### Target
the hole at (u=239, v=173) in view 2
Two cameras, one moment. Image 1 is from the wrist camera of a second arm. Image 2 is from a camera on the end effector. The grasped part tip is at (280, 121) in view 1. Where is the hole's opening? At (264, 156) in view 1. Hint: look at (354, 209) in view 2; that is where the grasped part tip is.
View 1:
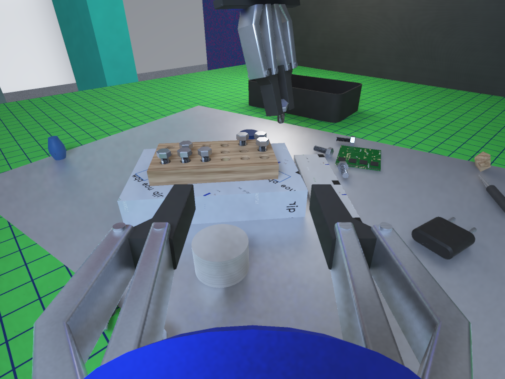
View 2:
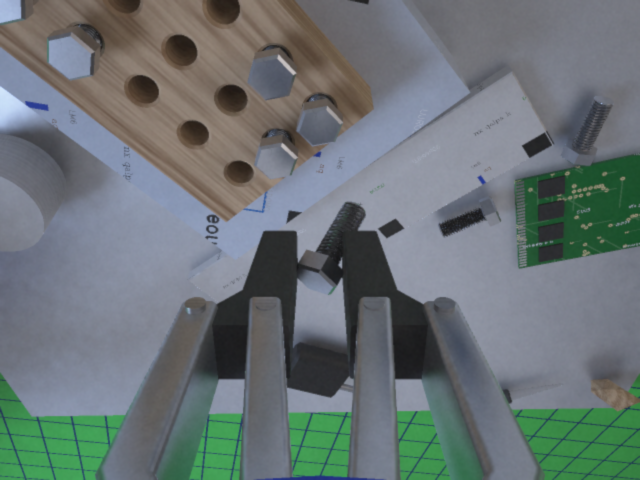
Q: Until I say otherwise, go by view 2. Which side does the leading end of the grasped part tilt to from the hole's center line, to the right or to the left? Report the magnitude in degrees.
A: 25 degrees right
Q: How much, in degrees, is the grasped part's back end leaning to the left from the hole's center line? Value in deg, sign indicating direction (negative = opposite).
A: +25
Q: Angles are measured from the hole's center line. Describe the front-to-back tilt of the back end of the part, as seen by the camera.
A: Leaning away from the camera
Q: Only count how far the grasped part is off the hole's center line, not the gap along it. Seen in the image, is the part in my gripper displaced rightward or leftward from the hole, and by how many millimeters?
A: Rightward, 38 mm
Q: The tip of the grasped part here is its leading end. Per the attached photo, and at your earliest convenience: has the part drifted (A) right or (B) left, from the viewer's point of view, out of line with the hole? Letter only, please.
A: A
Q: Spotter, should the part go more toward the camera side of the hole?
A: No
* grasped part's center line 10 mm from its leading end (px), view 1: (281, 115)
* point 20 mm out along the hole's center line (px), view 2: (232, 208)
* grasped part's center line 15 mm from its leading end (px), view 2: (333, 247)
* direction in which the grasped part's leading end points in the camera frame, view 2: [0.45, -0.76, 0.47]
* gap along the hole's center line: 27 mm
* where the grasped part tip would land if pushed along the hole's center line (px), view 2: (350, 161)
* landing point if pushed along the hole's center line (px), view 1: (279, 144)
